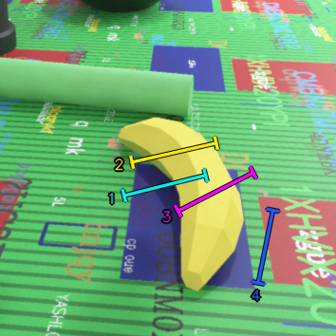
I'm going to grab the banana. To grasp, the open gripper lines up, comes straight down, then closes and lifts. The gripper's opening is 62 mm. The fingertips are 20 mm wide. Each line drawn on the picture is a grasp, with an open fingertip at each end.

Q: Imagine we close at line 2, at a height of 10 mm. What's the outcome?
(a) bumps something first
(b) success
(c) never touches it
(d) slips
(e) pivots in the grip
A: b
